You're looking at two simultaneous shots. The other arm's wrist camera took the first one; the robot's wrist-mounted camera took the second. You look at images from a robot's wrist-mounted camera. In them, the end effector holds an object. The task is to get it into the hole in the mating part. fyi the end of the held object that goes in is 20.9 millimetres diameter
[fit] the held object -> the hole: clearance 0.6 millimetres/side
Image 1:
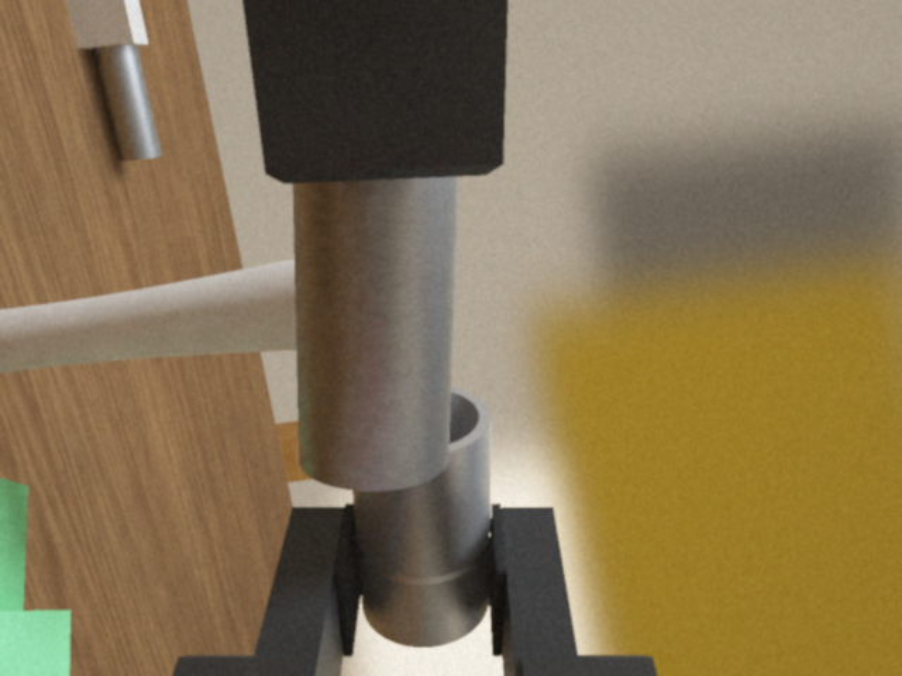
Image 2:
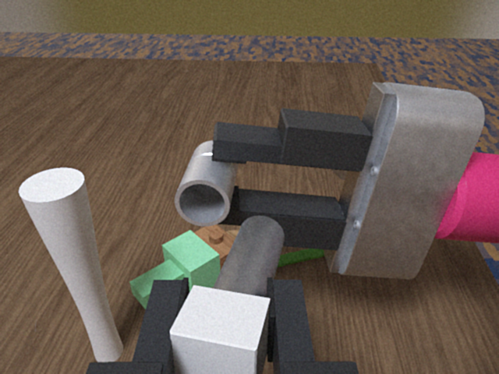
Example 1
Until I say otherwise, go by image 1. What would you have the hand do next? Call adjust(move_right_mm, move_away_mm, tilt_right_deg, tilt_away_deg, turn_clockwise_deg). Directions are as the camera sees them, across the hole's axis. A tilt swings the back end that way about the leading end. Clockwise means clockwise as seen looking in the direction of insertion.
adjust(7.4, 29.4, -3, -9, 0)
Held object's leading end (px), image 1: [374, 457]
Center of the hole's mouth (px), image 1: [419, 416]
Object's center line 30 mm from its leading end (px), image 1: [375, 244]
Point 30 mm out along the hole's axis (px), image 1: [413, 260]
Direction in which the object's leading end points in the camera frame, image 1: [-0.03, 0.96, 0.26]
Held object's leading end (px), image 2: [261, 235]
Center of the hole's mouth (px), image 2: [202, 203]
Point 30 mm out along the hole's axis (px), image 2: [189, 243]
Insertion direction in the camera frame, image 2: [0.07, -0.51, 0.86]
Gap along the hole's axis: 11.0 mm
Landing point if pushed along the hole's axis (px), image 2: [262, 221]
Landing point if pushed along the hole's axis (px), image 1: [378, 520]
